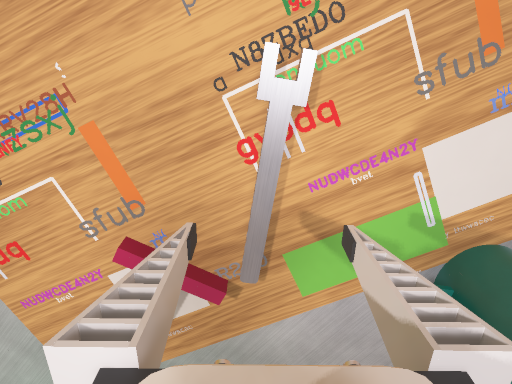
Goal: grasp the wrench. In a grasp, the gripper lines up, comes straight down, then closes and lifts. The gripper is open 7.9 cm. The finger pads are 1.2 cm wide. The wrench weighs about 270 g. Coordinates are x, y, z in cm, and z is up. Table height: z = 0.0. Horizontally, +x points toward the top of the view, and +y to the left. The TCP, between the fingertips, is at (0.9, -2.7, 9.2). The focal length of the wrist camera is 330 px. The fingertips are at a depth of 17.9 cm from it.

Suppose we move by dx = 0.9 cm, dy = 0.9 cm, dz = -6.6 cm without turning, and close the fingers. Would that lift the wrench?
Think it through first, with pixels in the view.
Open fingertips: (198, 176) and (308, 178)
Their height above the table: 2.6 cm
Way in: clear.
Between the pads: nothing. They close 1.7 cm short of it.
Answer: No

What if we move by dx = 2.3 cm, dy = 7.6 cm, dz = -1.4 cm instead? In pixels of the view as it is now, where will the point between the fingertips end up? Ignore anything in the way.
(132, 184)

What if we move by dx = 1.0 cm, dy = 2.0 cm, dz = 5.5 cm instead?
(222, 283)
